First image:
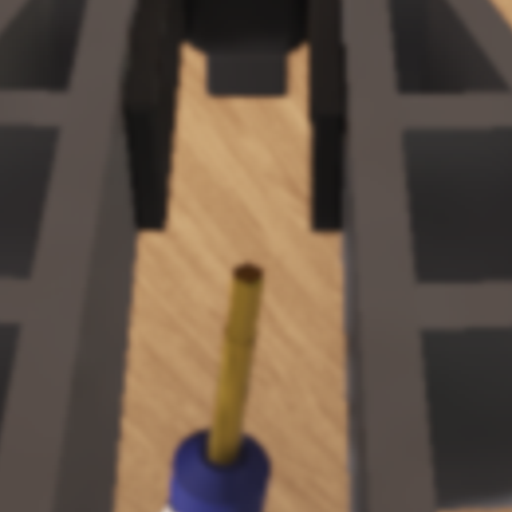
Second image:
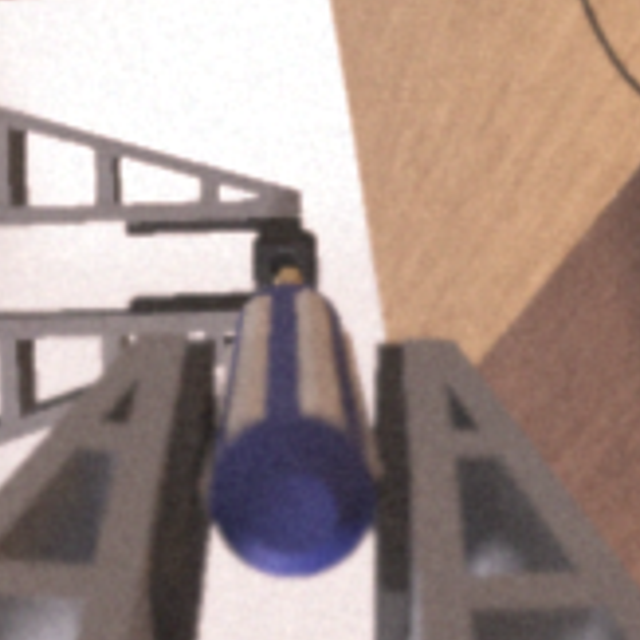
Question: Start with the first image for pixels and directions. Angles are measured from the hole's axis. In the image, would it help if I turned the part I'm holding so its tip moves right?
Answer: No

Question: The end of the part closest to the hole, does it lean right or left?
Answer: It leans right.

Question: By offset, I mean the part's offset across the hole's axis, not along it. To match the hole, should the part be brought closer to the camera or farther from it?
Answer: Closer
